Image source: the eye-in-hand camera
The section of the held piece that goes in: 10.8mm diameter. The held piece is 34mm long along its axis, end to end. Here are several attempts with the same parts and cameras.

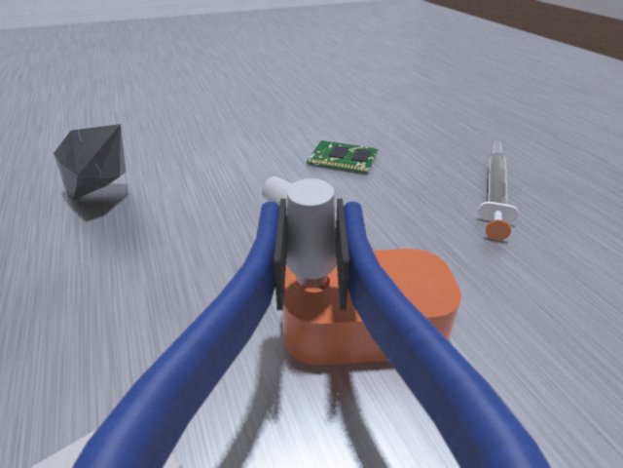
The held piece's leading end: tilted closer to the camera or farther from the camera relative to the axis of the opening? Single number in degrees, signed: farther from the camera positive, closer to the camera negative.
2.6
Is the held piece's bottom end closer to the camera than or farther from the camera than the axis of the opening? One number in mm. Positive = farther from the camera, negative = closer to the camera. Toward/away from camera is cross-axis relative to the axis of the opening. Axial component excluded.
-4
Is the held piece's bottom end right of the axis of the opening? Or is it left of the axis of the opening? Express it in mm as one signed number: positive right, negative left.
-1
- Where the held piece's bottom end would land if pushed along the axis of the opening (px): (311, 289)
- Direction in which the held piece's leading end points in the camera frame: [0.01, 0.76, 0.64]

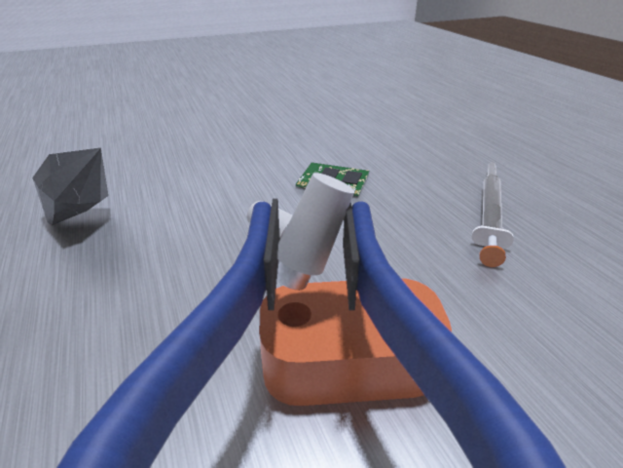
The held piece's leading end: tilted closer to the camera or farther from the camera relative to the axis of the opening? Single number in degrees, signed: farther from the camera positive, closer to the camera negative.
-13.6
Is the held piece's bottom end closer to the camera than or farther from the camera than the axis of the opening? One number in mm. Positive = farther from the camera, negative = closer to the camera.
3
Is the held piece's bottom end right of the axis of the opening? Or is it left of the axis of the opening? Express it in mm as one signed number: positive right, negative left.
-1
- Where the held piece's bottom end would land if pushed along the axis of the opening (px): (291, 307)
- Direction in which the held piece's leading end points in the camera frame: [-0.38, 0.87, 0.32]

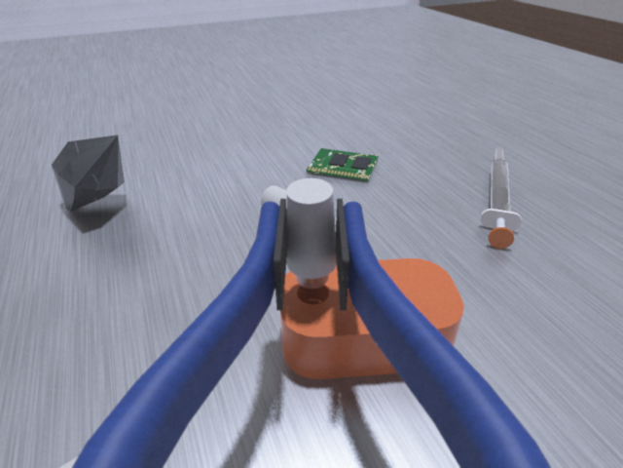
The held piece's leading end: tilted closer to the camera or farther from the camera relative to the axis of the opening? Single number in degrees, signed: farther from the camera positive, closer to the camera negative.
1.9
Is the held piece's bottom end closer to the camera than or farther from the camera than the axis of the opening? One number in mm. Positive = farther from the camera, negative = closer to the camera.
0
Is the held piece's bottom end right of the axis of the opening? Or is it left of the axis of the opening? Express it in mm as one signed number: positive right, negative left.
0
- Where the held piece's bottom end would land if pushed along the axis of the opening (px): (312, 292)
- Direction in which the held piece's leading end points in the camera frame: [0.02, 0.78, 0.62]

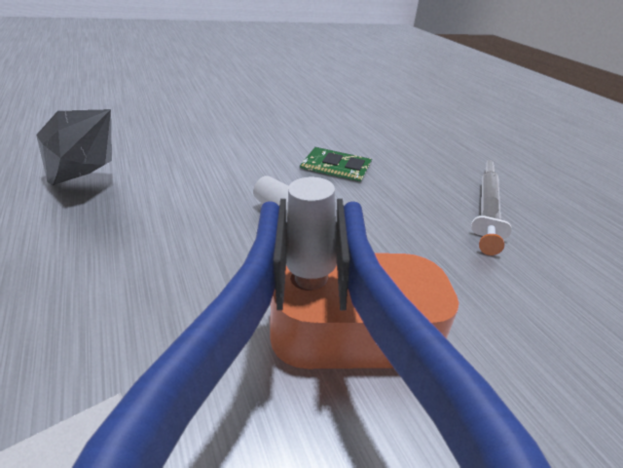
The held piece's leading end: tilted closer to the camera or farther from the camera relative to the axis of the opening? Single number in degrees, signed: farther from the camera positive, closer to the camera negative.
1.1
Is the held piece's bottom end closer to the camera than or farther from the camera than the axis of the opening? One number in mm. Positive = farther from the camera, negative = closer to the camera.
0
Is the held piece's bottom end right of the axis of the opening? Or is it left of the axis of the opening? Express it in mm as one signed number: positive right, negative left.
1
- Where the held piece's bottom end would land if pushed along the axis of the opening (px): (311, 280)
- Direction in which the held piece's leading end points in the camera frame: [0.00, 0.81, 0.58]

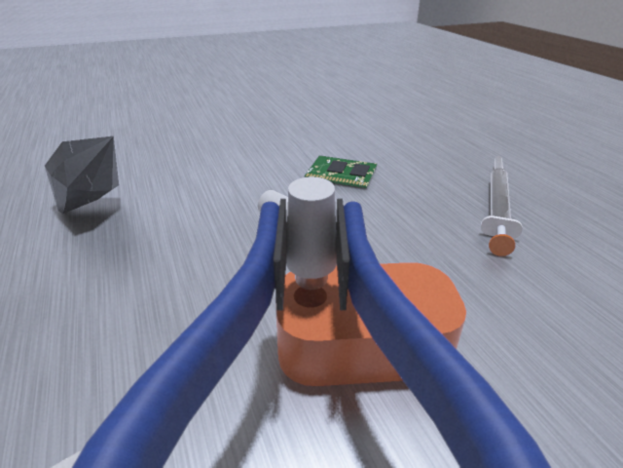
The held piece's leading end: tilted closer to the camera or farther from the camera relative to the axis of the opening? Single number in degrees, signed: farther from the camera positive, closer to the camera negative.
1.0
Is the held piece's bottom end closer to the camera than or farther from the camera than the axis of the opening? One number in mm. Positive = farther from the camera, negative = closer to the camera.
3
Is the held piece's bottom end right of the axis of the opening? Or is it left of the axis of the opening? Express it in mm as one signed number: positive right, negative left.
0
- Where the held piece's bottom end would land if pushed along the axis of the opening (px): (311, 289)
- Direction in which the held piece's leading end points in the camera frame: [0.00, 0.81, 0.58]

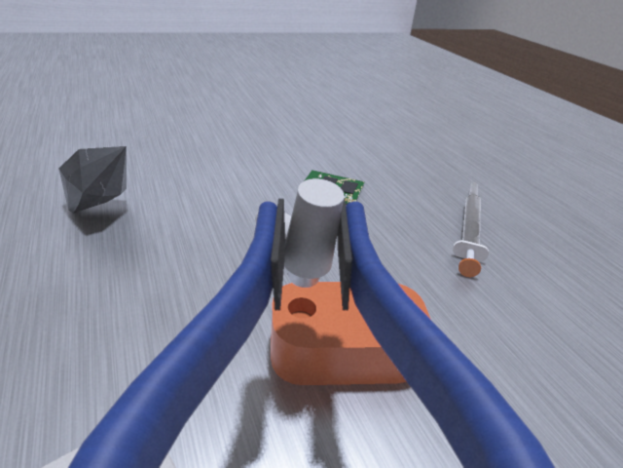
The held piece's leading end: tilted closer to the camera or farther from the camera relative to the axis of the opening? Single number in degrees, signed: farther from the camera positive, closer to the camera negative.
4.4
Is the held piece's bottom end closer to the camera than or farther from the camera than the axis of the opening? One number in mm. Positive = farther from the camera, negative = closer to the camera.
-10
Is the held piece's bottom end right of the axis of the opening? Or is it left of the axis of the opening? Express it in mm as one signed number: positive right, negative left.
-1
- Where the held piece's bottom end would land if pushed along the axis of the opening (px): (298, 326)
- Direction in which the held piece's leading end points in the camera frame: [-0.15, 0.75, 0.64]

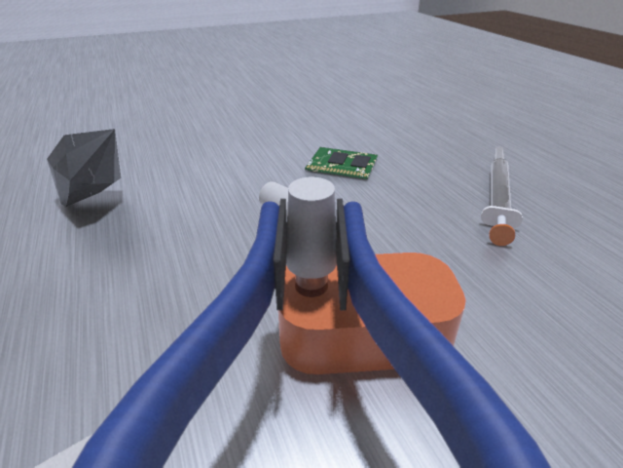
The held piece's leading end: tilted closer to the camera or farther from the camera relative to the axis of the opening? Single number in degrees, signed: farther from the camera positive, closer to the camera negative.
0.0
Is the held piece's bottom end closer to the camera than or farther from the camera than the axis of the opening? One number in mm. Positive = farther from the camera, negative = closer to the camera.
0
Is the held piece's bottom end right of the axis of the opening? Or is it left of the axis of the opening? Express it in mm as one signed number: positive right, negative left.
0
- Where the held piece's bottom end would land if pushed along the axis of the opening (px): (311, 285)
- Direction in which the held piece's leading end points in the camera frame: [0.00, 0.81, 0.58]

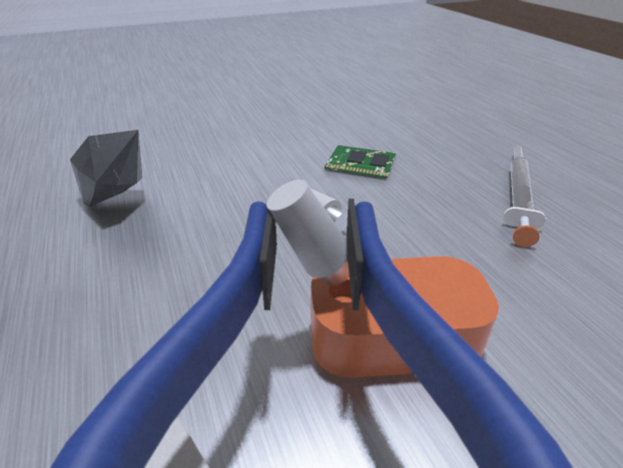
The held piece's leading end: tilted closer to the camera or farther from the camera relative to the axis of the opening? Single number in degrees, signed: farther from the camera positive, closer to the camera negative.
3.3
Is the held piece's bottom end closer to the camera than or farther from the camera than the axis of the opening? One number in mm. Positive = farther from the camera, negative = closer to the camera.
0
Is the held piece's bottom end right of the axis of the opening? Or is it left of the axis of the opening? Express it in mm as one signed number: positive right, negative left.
-3
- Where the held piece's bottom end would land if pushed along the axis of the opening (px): (336, 289)
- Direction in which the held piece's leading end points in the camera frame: [0.46, 0.70, 0.54]
